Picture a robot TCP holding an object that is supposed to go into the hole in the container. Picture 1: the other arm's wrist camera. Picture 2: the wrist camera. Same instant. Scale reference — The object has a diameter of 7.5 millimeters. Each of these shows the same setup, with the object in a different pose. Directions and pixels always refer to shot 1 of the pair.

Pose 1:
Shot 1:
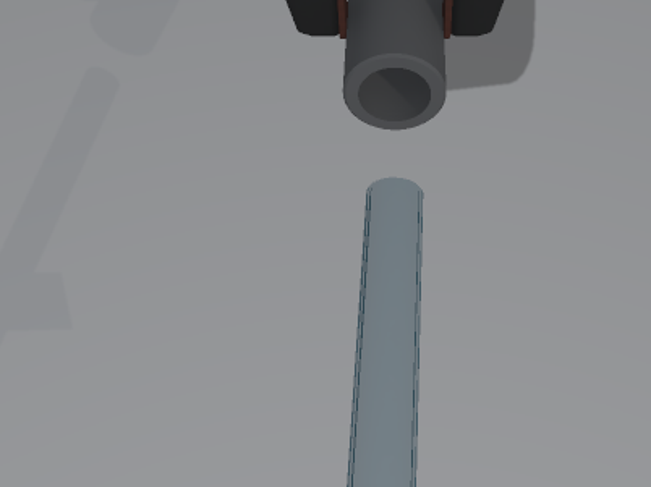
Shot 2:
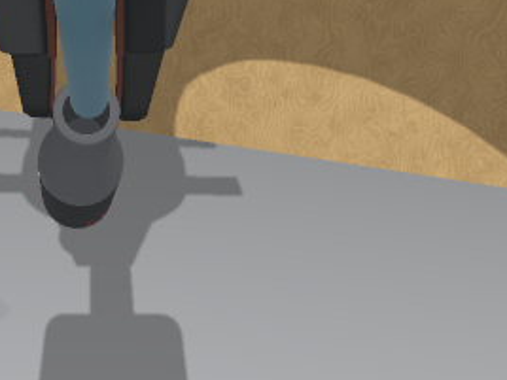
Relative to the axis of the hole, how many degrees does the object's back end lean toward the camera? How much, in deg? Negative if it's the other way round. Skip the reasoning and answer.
-5
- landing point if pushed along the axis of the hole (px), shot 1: (395, 103)
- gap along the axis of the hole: 17 mm

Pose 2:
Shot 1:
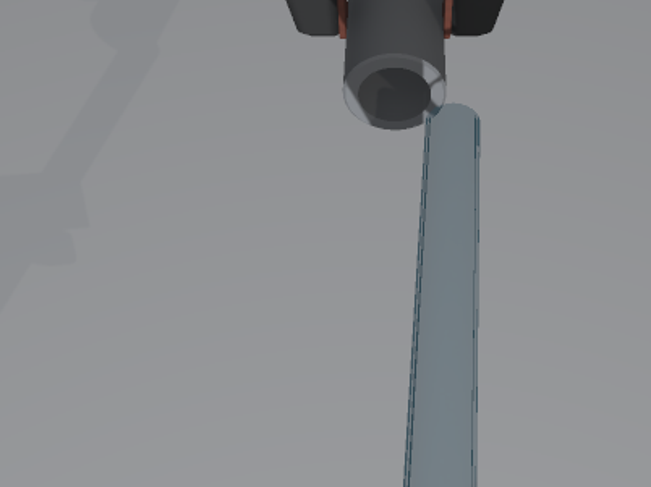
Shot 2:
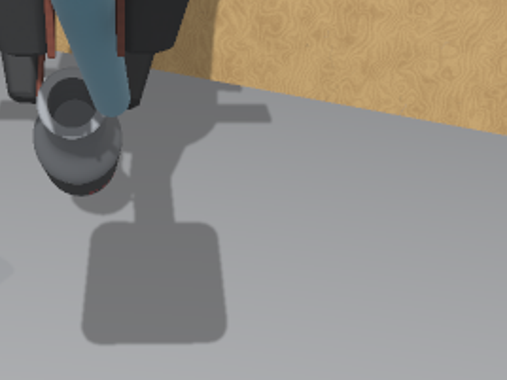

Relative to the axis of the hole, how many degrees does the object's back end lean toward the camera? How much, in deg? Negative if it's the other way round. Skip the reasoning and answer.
0
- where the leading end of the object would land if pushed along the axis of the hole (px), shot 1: (451, 92)
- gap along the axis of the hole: 6 mm
